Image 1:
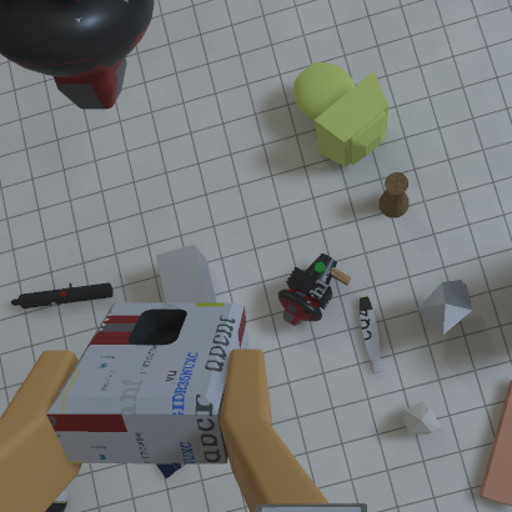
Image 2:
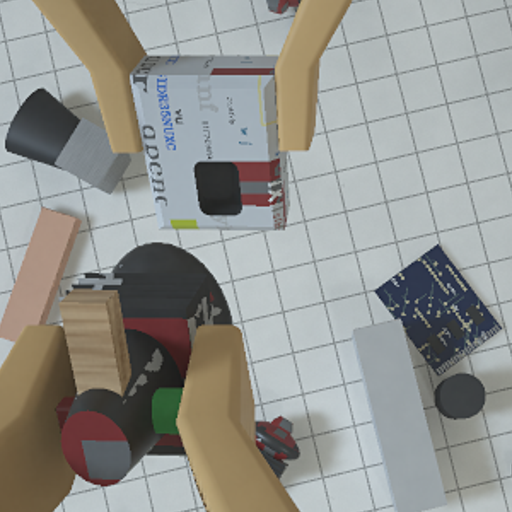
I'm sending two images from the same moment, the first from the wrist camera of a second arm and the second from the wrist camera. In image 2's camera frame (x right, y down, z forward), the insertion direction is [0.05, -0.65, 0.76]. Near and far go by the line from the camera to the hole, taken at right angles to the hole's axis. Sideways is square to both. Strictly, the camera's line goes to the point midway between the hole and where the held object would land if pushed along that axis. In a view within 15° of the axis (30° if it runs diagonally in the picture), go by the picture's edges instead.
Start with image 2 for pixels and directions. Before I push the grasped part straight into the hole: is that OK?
No. Swing the grasped part's rear end 5.6° to the right and 10.0° further from the camera, pivoting on its tip. Shift the grasped part 2.3 mm to the left and 1.9 mm nearer to the camera. Then push it straight in.
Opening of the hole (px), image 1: [158, 326]
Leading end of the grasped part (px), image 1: [100, 98]
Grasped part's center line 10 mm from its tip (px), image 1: [80, 32]
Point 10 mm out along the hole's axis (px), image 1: [148, 286]
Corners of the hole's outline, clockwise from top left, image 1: [143, 309], [189, 309], [175, 345], [124, 344]
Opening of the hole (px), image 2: [218, 189]
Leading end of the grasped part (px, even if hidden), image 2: [187, 304]
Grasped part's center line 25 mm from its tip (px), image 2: [150, 363]
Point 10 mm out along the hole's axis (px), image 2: [211, 208]
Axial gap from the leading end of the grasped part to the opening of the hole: 45.0 mm
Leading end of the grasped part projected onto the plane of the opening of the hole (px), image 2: [225, 199]
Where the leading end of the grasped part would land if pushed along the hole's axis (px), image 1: [155, 319]
